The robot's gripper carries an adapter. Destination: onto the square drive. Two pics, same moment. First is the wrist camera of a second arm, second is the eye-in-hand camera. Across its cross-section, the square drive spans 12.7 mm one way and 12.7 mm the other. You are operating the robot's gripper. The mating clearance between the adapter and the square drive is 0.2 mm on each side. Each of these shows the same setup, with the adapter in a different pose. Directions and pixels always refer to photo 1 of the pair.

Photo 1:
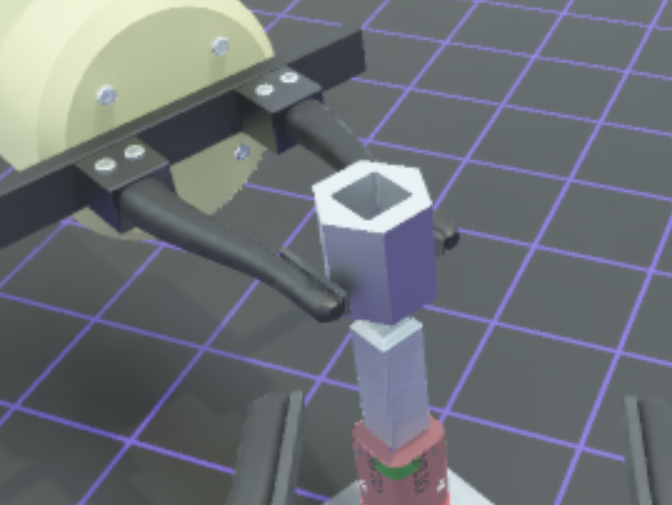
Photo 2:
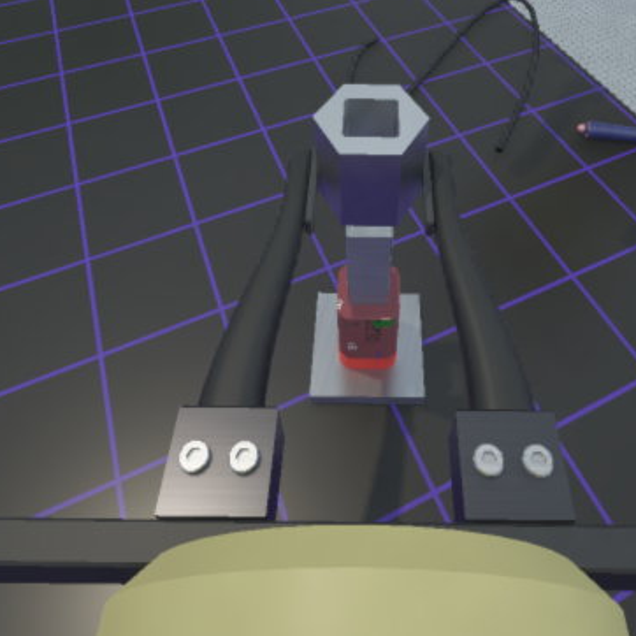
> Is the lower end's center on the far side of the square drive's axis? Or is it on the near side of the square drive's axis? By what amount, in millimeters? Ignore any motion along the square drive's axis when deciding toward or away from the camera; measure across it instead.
0.0 mm
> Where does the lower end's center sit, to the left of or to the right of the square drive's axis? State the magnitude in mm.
0.0 mm
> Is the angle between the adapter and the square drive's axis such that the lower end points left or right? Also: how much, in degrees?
0.0°
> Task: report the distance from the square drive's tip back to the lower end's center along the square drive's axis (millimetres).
9.8

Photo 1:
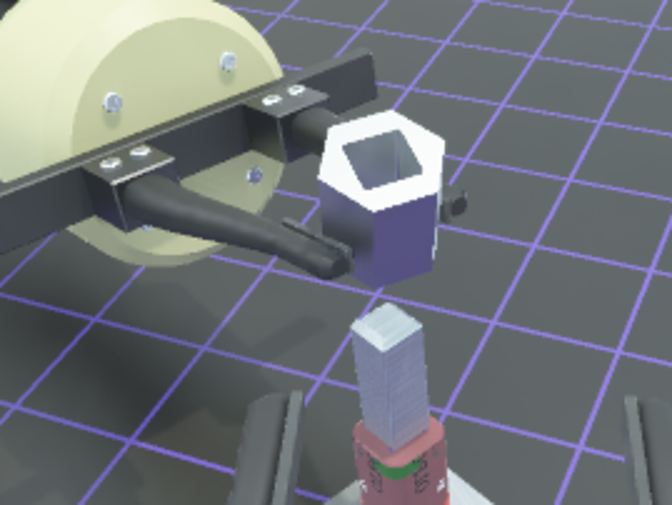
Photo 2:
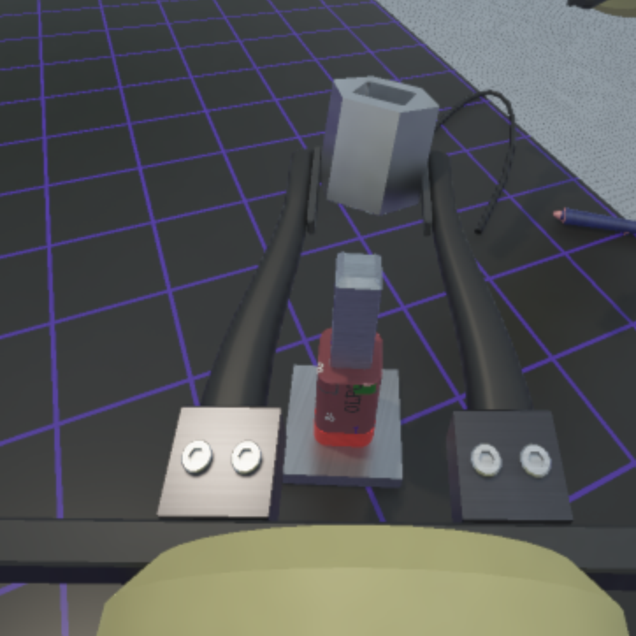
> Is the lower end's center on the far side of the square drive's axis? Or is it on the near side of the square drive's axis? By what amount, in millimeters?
2.0 mm to the near side
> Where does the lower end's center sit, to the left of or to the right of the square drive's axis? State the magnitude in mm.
1.3 mm right
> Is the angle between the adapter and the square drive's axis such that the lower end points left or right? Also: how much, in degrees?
3.8° left
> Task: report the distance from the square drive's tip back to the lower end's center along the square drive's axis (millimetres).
25.2

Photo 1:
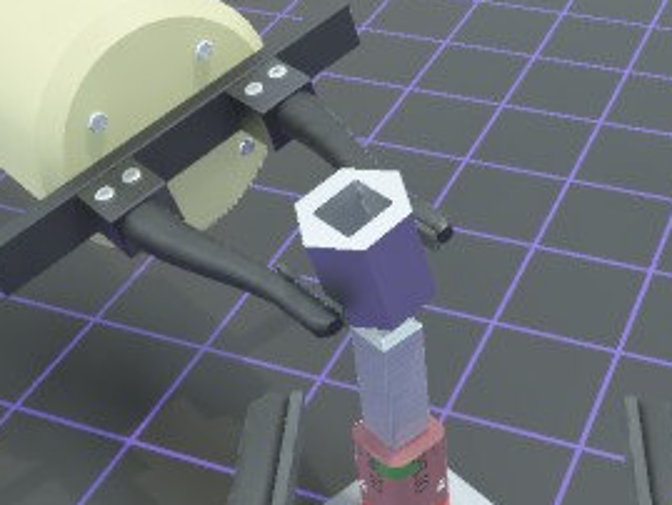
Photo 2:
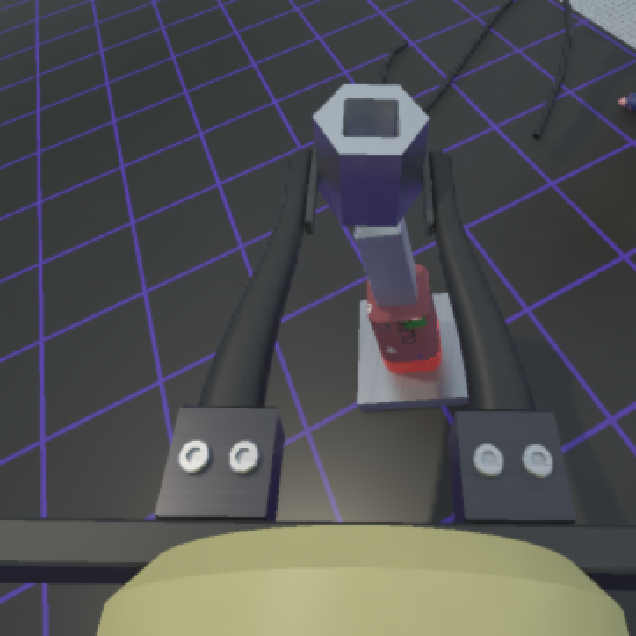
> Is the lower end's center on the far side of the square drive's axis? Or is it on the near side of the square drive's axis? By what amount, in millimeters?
0.0 mm
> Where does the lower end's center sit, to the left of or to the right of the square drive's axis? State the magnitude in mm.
0.1 mm right
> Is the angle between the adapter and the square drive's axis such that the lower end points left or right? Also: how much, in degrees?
9.5° right
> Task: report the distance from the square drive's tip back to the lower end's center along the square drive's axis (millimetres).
9.4

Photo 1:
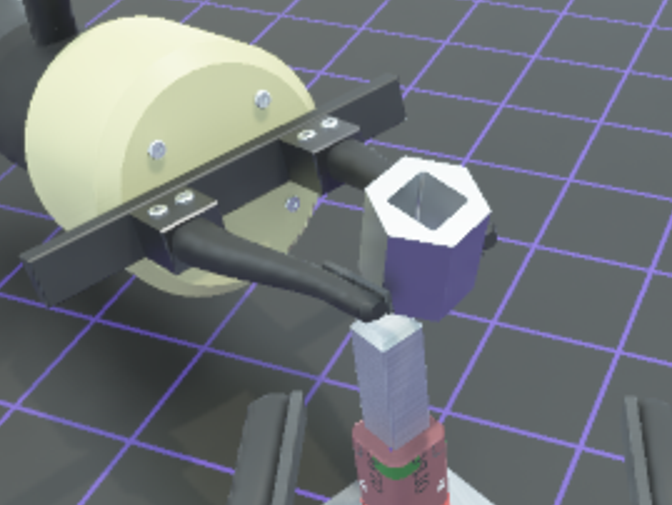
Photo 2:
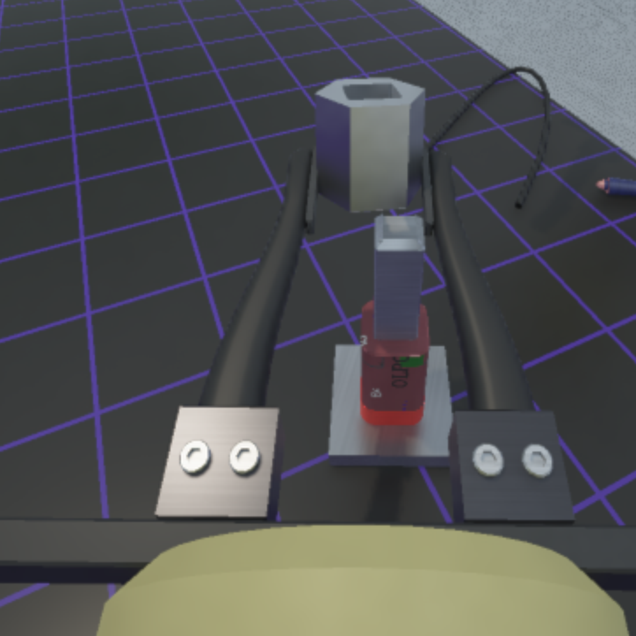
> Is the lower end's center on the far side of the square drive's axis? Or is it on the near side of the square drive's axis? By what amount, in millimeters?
2.4 mm to the far side
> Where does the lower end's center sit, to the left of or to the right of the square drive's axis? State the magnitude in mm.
8.1 mm right
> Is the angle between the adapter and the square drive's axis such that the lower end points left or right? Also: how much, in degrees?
8.4° left
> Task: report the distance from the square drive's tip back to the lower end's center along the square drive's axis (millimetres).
9.9

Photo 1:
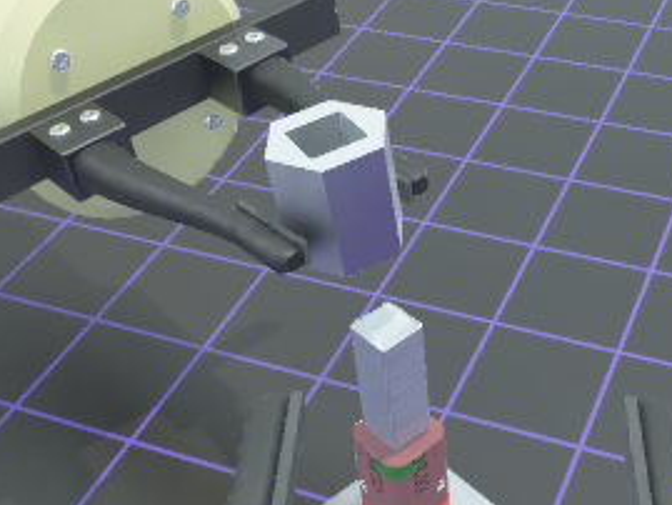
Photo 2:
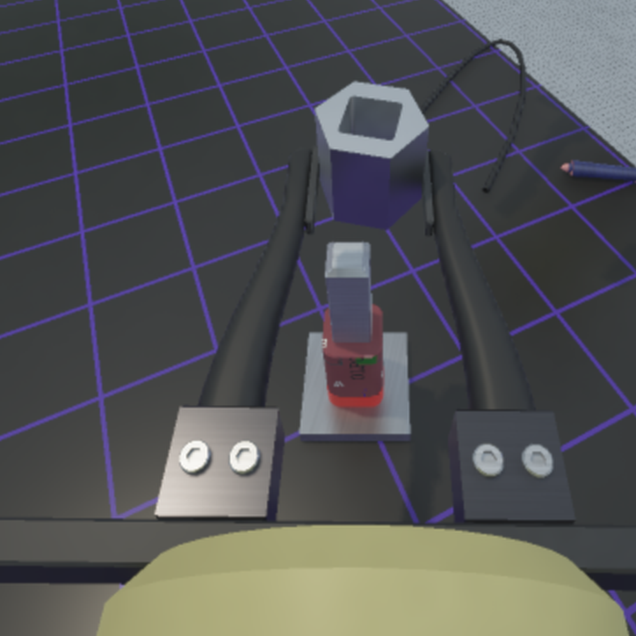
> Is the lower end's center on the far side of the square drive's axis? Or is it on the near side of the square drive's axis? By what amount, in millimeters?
3.8 mm to the near side
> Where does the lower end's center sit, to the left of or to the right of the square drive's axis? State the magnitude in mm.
6.1 mm left
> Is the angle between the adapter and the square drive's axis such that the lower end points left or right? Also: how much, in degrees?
3.5° right
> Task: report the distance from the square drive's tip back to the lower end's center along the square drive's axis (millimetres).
27.9

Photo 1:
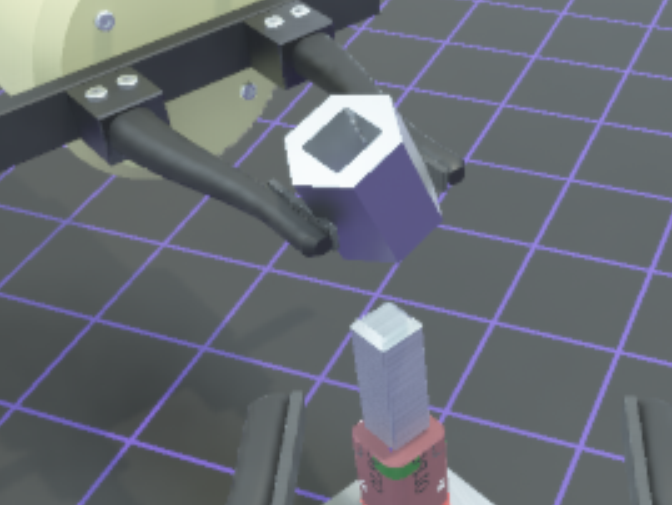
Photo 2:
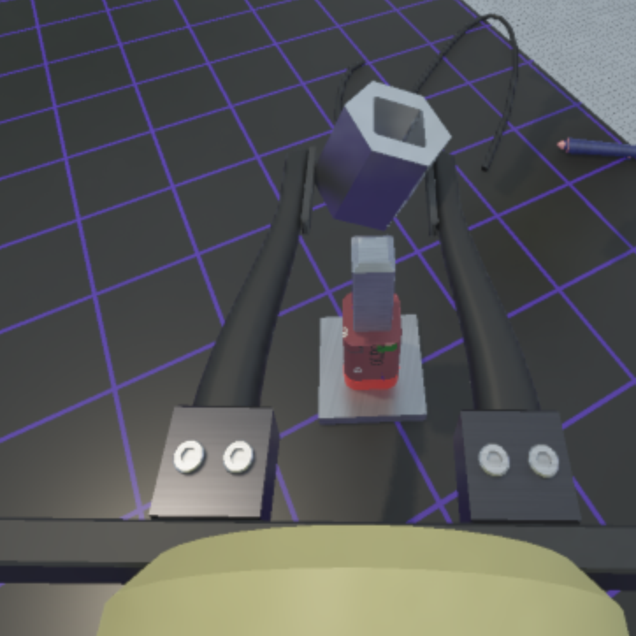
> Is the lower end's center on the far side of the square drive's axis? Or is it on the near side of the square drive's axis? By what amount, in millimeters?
2.4 mm to the far side
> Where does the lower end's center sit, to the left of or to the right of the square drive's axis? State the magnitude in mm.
3.1 mm right
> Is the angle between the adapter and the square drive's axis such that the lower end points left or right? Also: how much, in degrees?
17.1° right
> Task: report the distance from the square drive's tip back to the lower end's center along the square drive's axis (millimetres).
27.9
